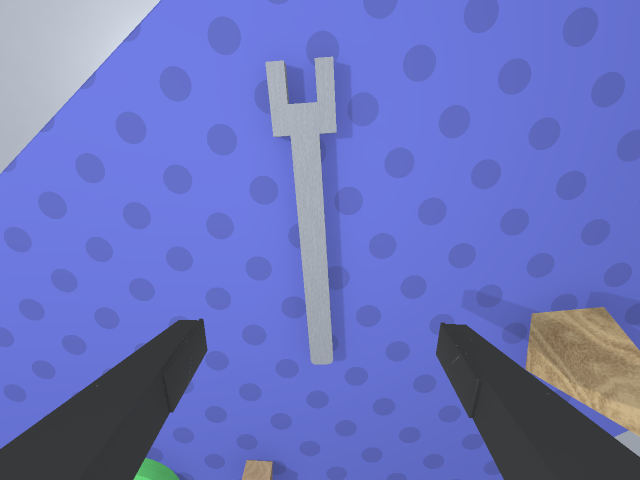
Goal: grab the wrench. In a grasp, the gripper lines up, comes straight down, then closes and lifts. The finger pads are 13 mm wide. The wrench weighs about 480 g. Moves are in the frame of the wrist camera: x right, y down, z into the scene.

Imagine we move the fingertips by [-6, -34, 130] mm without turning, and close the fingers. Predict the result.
It's held firmly, and lifts cleanly.

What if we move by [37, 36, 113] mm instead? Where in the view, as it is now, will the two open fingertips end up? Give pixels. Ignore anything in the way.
[317, 335] and [428, 336]

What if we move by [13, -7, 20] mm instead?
[256, 303] and [451, 306]

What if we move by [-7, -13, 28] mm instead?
[212, 286] and [395, 288]

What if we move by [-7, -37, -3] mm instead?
[181, 227] and [420, 230]
